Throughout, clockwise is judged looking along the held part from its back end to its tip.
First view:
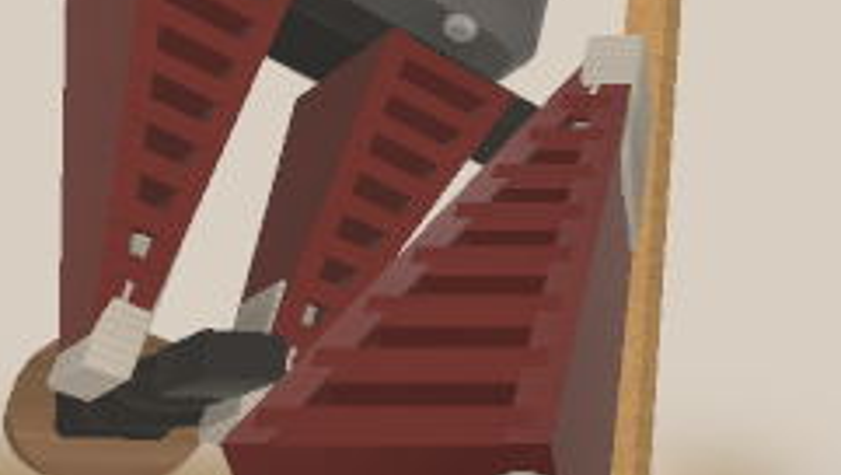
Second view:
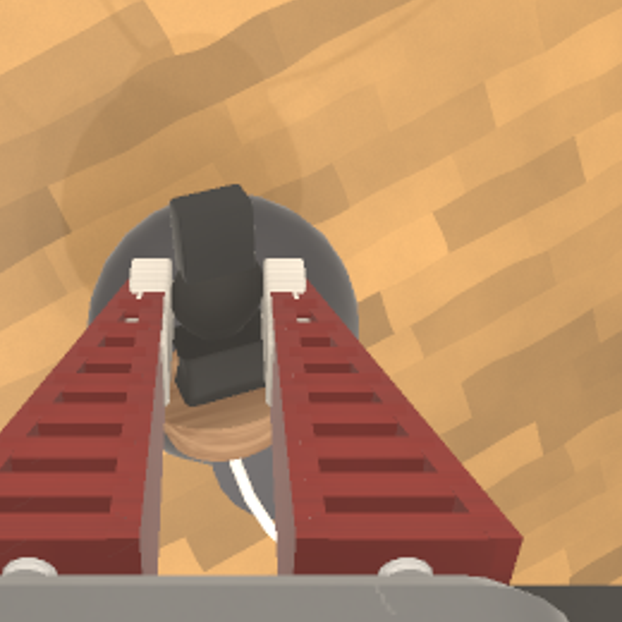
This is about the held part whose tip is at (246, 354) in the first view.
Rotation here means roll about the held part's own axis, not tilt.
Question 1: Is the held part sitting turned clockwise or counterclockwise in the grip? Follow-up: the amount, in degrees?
clockwise, 18.7°
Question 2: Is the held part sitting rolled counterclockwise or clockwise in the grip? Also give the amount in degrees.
clockwise, 18.7°
